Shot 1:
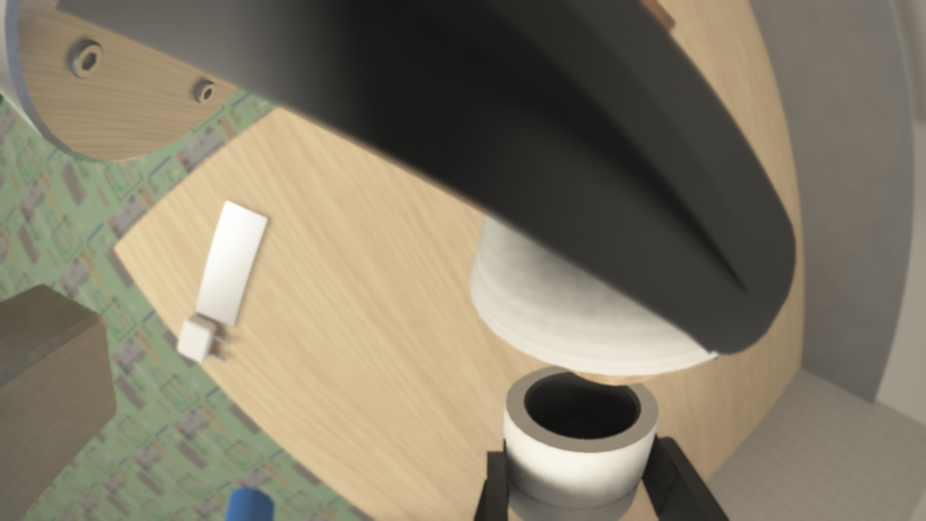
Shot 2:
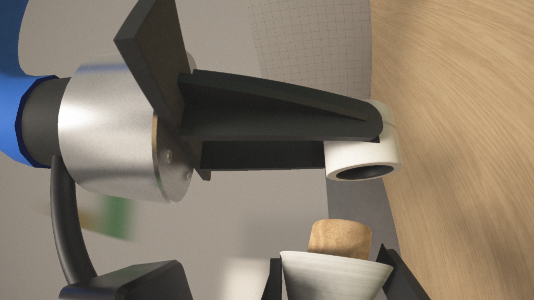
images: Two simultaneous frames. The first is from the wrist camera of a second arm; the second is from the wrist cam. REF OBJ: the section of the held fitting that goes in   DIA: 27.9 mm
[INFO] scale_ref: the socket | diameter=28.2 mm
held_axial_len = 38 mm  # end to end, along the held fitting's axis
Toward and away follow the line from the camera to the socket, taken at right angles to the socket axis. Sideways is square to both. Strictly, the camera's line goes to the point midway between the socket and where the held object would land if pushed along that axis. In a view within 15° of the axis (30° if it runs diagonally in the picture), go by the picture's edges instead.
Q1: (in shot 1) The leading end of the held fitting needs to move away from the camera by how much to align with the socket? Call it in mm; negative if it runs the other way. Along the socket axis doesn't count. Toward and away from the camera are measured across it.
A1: 13.0

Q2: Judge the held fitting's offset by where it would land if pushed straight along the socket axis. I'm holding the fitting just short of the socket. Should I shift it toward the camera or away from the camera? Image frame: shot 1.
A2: I should shift it away from the camera.

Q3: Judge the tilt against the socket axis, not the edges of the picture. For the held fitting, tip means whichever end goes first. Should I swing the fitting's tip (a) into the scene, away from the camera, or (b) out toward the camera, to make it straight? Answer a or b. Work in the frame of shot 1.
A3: b

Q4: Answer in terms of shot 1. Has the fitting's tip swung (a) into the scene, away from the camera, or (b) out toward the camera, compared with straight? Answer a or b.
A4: a

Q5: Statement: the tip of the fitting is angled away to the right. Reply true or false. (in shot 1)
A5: true

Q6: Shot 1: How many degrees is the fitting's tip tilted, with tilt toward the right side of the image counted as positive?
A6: 4.0°

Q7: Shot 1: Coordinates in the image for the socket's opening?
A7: [583, 401]

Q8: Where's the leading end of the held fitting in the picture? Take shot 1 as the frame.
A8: [618, 331]

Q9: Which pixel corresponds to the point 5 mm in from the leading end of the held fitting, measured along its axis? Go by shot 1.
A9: [619, 311]

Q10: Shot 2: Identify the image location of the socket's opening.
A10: [364, 173]

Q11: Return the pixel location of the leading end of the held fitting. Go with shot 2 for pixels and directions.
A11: [342, 228]

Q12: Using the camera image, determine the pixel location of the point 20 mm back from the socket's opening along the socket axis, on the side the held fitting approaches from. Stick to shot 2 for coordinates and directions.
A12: [368, 213]

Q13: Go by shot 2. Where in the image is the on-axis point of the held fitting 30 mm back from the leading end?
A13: [329, 292]

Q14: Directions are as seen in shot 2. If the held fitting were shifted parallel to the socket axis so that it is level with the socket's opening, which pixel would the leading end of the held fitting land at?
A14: [339, 173]

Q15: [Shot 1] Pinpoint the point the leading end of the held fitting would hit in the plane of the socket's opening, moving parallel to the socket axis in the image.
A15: [601, 436]
